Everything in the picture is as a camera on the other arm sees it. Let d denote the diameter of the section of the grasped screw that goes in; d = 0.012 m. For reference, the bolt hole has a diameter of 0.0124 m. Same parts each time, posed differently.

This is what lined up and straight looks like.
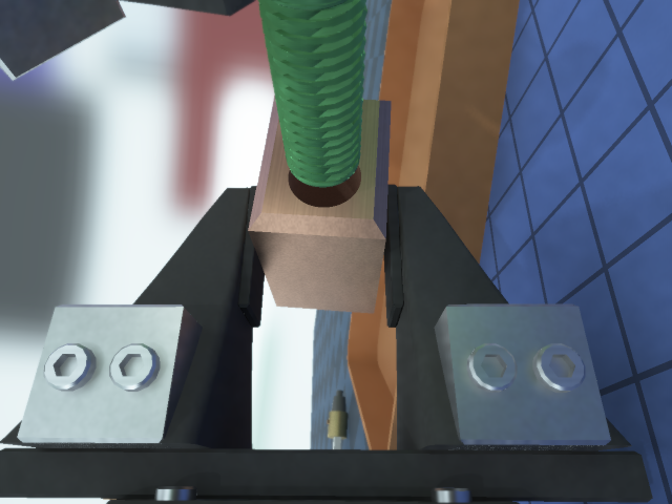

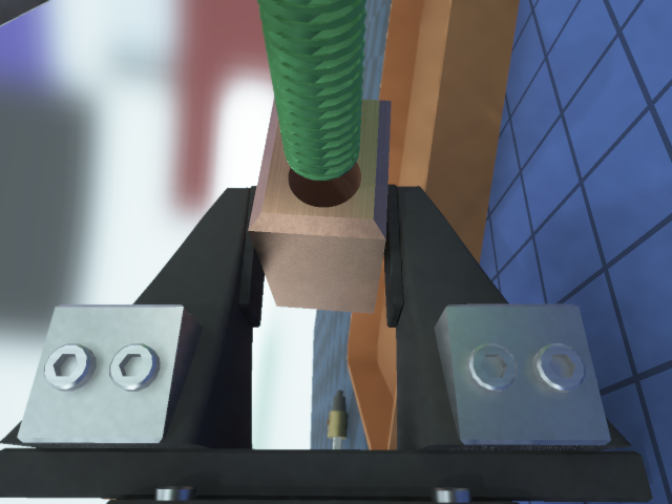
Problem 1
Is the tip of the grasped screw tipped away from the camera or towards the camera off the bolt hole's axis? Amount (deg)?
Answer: 0°
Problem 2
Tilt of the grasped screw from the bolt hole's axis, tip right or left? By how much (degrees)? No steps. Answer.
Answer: 0°
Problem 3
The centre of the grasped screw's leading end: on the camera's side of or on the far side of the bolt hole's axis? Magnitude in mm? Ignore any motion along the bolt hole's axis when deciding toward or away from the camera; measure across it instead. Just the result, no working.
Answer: Far side, 0.1 mm
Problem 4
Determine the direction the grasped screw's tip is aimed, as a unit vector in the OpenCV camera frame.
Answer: [0.02, 0.46, 0.89]
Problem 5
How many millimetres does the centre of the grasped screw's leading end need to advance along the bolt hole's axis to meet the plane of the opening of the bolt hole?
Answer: 6.2 mm

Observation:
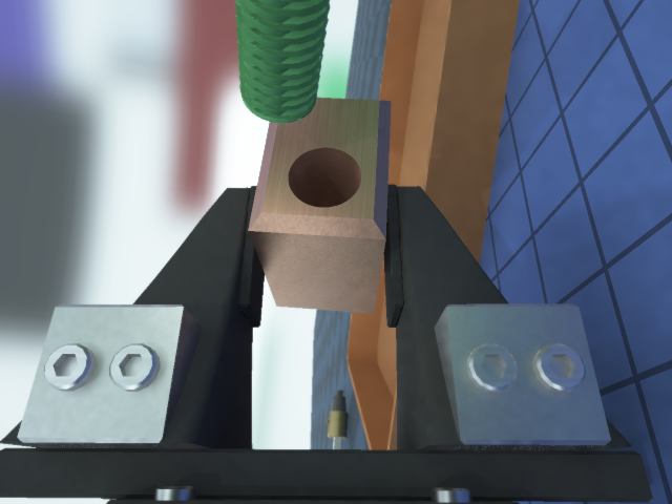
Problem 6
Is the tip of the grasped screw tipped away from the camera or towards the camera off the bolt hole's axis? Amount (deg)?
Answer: Away, 2°
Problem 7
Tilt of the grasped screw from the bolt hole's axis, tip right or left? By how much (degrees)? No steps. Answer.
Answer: Left, 9°
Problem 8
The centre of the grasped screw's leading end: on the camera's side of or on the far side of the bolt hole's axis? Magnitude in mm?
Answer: Far side, 8.2 mm
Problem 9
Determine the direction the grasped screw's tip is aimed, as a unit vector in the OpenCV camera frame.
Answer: [-0.14, 0.44, 0.89]
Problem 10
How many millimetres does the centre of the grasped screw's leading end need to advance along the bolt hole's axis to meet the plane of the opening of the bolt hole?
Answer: 10.9 mm

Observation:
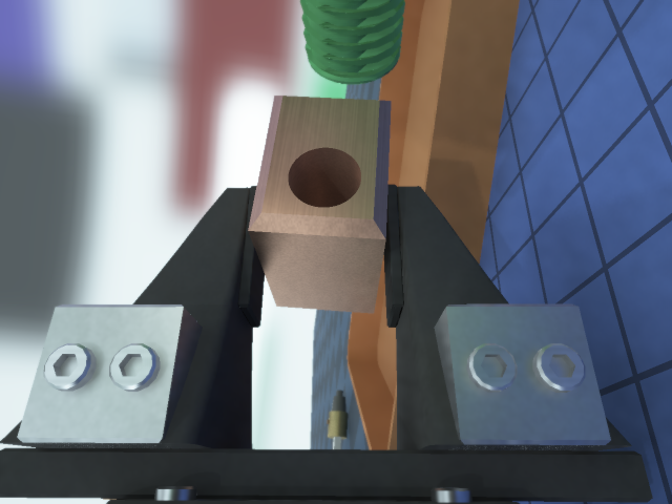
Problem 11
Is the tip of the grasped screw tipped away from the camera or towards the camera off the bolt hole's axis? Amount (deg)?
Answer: Towards, 3°
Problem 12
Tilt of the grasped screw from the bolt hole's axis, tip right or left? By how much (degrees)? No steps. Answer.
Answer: Right, 1°
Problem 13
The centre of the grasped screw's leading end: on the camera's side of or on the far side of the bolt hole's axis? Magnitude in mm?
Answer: Far side, 1.4 mm
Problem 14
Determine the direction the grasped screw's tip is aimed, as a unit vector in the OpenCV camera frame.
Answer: [0.04, 0.50, 0.87]
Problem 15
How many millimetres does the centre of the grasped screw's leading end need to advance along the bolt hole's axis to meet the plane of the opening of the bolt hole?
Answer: 23.3 mm

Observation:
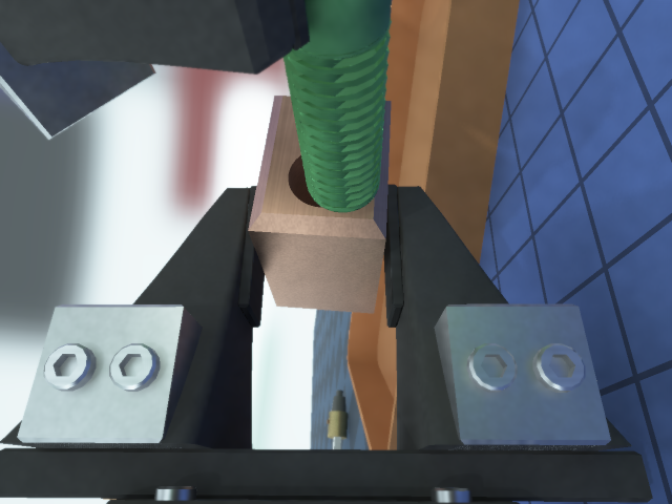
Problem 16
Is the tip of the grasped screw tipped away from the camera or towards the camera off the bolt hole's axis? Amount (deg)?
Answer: Away, 1°
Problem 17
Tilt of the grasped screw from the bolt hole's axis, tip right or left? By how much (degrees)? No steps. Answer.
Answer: Right, 2°
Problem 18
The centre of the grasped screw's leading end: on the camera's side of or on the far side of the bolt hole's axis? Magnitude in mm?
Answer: Camera's side, 3.1 mm
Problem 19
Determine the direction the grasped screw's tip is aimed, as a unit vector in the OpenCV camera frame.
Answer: [0.05, 0.43, 0.90]
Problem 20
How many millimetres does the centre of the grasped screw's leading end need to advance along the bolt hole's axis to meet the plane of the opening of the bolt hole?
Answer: 2.2 mm
